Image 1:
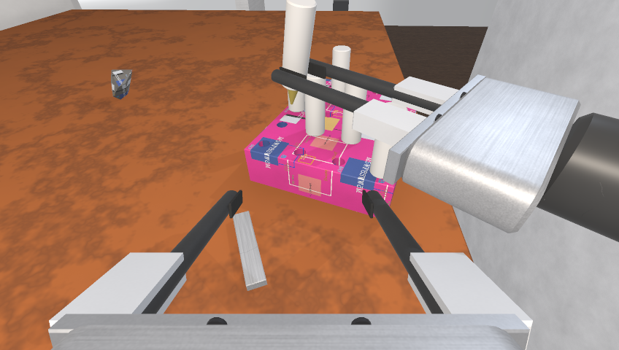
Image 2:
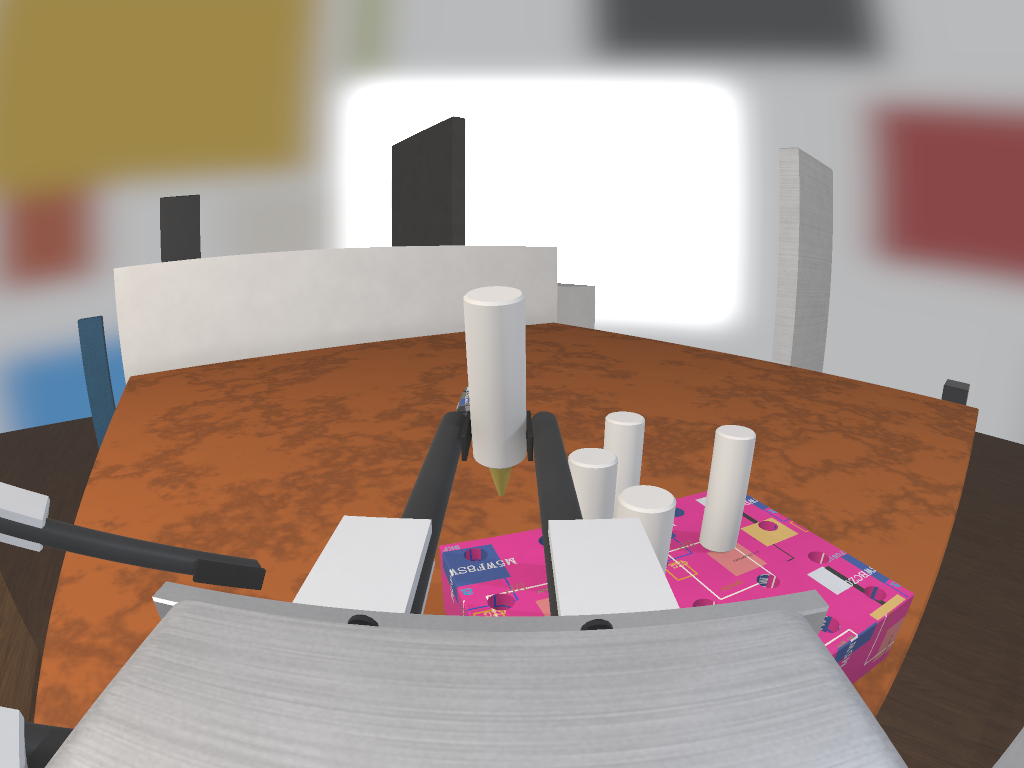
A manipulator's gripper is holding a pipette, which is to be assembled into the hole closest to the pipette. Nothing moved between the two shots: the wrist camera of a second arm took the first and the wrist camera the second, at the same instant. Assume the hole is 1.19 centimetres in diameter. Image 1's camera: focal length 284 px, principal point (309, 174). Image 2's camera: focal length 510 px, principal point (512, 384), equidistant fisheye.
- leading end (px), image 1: (291, 103)
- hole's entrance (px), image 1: (299, 152)
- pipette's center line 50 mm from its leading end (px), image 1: (297, 47)
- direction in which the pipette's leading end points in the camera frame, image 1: [-0.13, 0.63, 0.76]
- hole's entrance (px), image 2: (501, 601)
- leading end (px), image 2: (501, 494)
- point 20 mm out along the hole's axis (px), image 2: (500, 564)
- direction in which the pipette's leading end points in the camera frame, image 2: [0.02, 0.89, 0.45]
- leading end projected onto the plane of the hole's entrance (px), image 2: (502, 590)
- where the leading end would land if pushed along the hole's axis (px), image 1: (294, 148)

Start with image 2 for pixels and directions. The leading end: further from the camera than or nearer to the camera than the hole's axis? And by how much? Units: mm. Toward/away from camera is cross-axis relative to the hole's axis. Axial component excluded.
further, 7.9 mm

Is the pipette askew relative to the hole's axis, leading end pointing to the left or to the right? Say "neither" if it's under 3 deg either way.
neither

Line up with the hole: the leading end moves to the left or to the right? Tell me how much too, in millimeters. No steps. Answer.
left, 0.6 mm

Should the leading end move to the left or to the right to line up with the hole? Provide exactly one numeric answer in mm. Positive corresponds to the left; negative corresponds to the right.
0.6

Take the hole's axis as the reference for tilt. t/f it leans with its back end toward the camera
true

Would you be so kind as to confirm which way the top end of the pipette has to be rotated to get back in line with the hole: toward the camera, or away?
Away

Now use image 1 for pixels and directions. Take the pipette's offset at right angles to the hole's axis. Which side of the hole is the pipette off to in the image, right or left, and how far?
Left, 5.2 mm

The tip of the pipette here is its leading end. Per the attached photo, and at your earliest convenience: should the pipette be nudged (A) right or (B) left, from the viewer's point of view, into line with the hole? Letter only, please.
A

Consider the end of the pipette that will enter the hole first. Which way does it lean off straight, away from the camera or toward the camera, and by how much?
Away from the camera, 10°

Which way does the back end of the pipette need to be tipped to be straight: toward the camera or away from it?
The back end needs to be tipped away from the camera.
